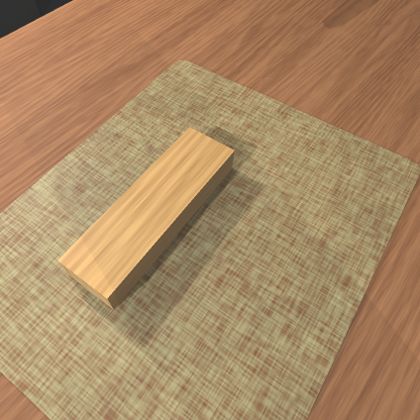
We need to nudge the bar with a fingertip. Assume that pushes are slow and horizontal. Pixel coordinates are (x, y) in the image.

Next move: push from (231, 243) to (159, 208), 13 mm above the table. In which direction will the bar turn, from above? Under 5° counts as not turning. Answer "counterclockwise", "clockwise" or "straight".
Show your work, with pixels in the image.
In the image, it goes mostly left.
The center of mass is at (155, 208).
The push's line passes through the center of mass.
Pushing left, through the center of mass, slides it with almost no turn.
Answer: straight
